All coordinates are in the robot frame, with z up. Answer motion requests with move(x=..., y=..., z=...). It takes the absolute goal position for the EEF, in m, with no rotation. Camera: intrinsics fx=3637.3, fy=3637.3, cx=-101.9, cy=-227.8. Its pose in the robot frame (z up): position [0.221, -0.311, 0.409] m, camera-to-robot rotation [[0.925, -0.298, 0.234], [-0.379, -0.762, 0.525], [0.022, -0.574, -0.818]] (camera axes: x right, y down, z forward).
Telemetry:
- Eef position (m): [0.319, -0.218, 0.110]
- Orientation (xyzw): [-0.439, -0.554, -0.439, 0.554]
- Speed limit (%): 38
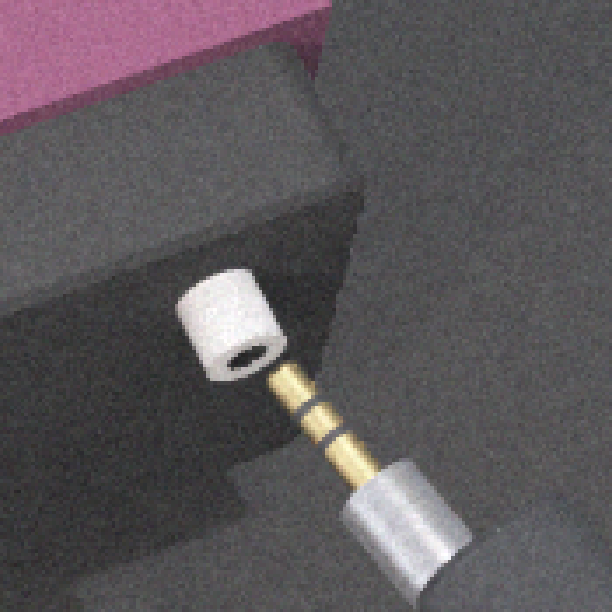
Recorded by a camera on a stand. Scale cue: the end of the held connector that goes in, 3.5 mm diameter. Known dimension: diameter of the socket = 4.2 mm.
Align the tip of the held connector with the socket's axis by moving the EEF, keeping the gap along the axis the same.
move(x=0.317, y=-0.218, z=0.110)

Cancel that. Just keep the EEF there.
move(x=0.319, y=-0.218, z=0.110)
